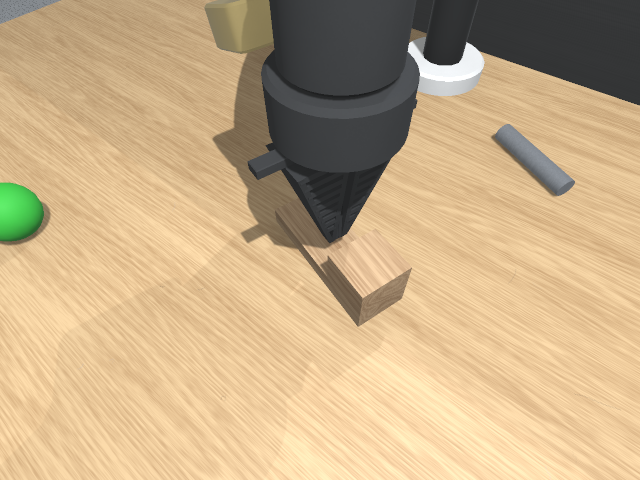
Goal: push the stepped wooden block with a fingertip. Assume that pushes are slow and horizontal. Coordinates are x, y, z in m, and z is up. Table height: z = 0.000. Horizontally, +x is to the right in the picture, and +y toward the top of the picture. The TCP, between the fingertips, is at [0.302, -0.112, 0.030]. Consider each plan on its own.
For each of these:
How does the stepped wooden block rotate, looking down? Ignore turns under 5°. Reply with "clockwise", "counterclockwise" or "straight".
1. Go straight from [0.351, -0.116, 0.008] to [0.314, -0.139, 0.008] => clockwise
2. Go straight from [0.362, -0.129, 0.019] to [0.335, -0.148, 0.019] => clockwise
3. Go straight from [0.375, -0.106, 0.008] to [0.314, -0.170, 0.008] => clockwise
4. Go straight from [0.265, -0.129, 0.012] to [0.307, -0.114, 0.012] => clockwise
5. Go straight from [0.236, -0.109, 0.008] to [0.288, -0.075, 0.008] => clockwise
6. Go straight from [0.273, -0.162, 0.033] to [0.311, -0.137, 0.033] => counterclockwise
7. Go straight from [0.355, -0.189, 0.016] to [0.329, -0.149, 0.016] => straight
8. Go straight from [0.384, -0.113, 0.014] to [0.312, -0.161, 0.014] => clockwise
